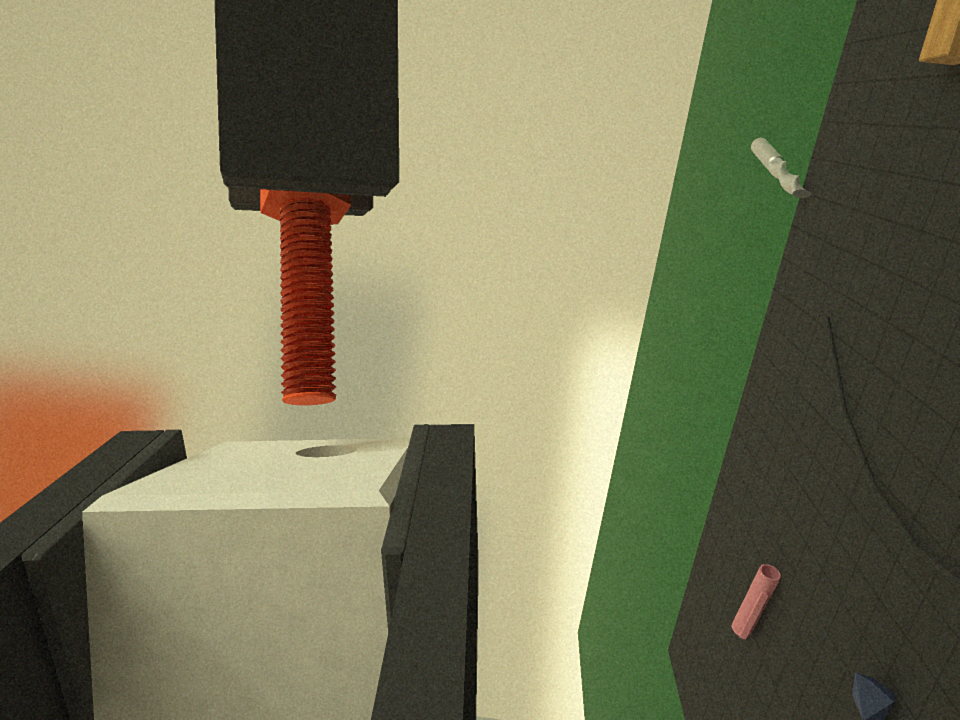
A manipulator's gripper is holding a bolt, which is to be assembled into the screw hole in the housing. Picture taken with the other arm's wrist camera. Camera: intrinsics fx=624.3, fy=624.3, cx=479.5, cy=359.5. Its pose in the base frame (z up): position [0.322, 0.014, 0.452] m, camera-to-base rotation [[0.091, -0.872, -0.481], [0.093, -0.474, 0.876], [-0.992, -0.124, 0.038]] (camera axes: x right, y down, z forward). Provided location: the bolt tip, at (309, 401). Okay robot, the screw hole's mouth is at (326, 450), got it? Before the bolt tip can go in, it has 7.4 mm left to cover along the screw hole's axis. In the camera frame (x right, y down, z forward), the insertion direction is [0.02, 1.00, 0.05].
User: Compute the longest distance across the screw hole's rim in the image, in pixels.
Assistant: 62 px

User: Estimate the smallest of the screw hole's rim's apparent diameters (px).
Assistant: 11 px

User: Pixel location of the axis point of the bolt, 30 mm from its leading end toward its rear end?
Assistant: (305, 213)

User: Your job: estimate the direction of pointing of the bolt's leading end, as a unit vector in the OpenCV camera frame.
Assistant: [0.08, 0.97, -0.23]

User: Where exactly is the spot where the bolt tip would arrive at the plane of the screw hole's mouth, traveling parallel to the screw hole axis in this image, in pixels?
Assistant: (311, 450)

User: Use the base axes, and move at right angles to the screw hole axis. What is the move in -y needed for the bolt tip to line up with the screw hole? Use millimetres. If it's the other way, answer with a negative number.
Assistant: 0

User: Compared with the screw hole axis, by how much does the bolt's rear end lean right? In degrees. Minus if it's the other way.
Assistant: 1

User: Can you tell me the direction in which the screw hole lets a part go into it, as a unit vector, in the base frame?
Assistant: [-0.89, -0.42, -0.14]

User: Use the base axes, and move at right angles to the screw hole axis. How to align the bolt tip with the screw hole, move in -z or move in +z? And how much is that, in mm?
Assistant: -z, 2 mm

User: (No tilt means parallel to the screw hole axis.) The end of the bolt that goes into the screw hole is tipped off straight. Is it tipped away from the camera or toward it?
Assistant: toward

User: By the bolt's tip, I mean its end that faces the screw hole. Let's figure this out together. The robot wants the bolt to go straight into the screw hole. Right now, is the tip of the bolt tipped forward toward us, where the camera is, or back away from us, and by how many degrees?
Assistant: Forward toward us, 16 degrees.

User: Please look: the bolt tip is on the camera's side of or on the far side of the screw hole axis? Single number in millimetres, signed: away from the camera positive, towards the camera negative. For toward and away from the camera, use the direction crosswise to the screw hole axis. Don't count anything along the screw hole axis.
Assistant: 1

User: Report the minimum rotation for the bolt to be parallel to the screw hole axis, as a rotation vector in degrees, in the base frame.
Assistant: [0, 5, -16]

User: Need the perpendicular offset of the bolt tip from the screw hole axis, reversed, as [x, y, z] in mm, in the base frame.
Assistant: [0.4, 0.0, -2.4]
